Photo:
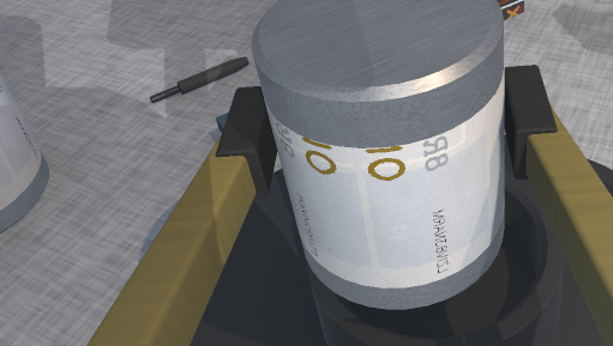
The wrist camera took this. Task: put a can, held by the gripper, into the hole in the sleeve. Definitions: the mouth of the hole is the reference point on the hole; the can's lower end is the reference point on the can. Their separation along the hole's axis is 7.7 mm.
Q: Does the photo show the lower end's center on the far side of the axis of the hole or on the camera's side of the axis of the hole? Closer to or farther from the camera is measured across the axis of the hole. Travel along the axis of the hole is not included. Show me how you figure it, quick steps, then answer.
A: Lower end at (403,226), hole at (433,238)
Gap along the axis ≈ 7.7 mm
Pushed straight in, it lands at (405,244)
Its miss has a component of 2.3 px towards the camera
Scale that way ≈ 2.69 px/mm
Offset = 2.3 / 2.69 = 0.9 mm
=> Camera's side
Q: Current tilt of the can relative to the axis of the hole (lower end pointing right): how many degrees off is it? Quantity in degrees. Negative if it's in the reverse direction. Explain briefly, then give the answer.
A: Lower end at (403,226)
50 mm back along its center line: (385,88)
If it were straight, that would be at (385,88)
The difference has a component of 0.0 px right
At about 4.1 px/mm, that's 0.0 / 4.1 = 0.0 mm
Its back end leans asin(0.0 / 50) = 0° that way
=> 0
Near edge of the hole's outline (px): (445,332)
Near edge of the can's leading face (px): (410,306)
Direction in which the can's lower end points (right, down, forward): [0.09, 0.81, 0.57]
